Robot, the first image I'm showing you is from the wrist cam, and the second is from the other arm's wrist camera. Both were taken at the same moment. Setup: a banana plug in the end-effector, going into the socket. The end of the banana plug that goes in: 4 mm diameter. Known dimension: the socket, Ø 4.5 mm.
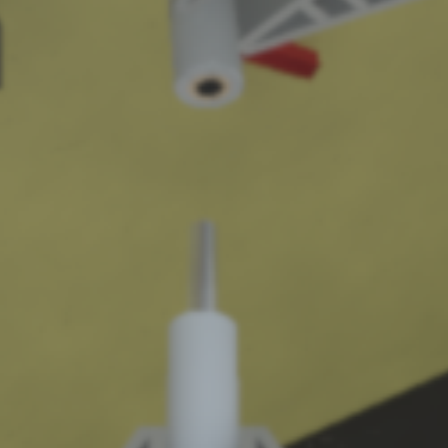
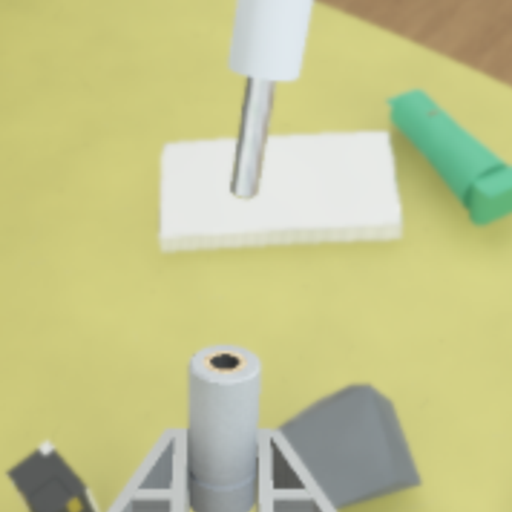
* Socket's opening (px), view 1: (209, 87)
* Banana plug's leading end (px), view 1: (202, 225)
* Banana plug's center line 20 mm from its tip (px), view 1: (202, 342)
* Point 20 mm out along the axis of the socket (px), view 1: (219, 192)
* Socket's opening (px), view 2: (225, 362)
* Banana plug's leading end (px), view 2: (243, 195)
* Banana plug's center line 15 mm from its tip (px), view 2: (259, 91)
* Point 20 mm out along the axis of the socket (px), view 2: (229, 238)
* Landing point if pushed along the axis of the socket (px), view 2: (236, 355)
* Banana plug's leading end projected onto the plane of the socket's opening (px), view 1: (191, 89)
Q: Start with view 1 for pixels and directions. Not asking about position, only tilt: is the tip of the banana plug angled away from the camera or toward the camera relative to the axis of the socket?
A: Away
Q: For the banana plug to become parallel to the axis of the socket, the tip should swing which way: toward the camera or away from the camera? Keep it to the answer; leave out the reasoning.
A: Toward
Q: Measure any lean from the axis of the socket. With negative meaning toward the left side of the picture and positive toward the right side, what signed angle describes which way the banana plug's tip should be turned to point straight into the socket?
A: -3.9°
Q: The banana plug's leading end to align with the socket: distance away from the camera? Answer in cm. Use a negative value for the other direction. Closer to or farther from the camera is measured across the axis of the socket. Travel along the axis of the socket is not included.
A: 0.0
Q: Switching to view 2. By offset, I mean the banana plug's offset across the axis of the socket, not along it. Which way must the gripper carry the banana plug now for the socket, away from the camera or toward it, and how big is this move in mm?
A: Toward the camera, 2 mm.
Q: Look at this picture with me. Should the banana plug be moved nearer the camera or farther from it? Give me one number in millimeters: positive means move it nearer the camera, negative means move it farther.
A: +2 mm
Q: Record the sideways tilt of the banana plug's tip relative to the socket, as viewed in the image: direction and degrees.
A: Left, 5.7°
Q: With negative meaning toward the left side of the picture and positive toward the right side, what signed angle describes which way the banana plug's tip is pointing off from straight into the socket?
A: -5.7°
